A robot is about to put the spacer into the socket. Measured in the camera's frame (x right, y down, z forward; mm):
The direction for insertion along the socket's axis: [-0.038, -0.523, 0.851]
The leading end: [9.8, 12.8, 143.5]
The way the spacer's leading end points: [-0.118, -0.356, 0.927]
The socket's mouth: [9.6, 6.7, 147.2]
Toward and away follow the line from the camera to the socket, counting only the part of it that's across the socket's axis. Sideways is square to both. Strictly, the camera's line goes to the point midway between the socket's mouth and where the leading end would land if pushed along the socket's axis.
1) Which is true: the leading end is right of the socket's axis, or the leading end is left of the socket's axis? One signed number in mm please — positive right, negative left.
0
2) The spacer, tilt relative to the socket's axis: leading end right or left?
Left
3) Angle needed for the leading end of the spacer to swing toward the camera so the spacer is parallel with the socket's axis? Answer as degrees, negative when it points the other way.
+10
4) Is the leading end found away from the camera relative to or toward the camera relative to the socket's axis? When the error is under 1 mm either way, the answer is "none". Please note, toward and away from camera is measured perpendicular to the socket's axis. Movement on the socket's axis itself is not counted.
Away
